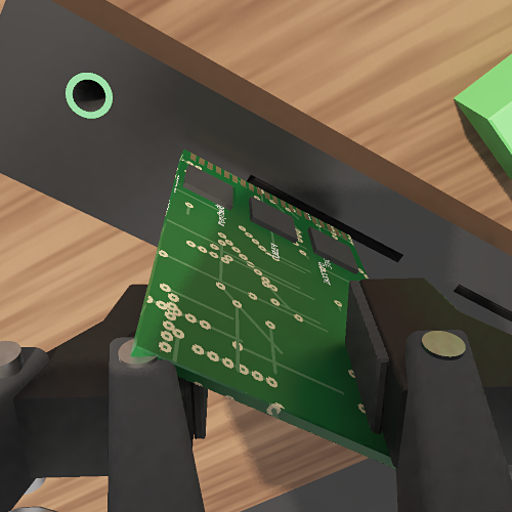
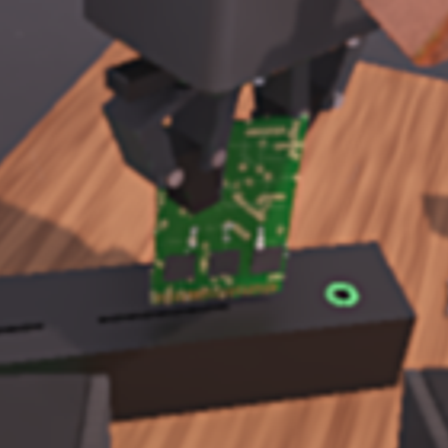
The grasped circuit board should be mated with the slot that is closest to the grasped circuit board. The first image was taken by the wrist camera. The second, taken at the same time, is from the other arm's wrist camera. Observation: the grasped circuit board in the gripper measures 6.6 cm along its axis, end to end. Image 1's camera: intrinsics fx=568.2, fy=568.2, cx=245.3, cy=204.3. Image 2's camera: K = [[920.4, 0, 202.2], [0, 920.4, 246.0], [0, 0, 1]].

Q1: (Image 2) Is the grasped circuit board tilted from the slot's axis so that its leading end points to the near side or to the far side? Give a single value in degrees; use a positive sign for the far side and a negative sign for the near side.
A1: -1
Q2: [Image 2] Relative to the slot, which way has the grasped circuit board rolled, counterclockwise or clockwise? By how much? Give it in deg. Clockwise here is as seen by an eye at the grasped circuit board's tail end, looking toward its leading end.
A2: 0°
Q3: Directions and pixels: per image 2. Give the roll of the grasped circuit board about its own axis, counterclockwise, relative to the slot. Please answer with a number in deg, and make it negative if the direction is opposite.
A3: 0
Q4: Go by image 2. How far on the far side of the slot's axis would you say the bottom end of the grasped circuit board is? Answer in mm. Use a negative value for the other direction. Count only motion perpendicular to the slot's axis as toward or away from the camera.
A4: 3.8
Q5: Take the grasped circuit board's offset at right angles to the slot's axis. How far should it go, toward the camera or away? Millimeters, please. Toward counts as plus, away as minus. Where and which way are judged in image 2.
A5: +3.8 mm
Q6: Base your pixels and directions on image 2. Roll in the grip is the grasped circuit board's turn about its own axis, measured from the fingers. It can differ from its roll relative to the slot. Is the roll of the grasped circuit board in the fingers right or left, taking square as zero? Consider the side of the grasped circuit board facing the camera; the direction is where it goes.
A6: Left
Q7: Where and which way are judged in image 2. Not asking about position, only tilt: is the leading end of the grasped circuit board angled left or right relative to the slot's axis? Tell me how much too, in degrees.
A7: 0°
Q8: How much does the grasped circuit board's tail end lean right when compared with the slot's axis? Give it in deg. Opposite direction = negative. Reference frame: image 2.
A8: 0
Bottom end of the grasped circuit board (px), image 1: [268, 196]
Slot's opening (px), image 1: [327, 220]
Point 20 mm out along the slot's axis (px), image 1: [343, 261]
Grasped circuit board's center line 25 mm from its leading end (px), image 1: [276, 250]
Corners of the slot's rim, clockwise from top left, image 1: [250, 174], [403, 255], [397, 262], [245, 183]
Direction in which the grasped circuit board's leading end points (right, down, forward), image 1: [-0.02, -0.40, 0.92]
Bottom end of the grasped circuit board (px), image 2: [216, 296]
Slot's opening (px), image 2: [164, 313]
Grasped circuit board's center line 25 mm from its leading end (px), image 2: [222, 236]
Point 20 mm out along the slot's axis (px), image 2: [166, 267]
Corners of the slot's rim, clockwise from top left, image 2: [97, 317], [228, 303], [230, 309], [98, 323]
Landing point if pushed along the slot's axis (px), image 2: [215, 308]
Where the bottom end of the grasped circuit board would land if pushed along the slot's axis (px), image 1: [266, 187]
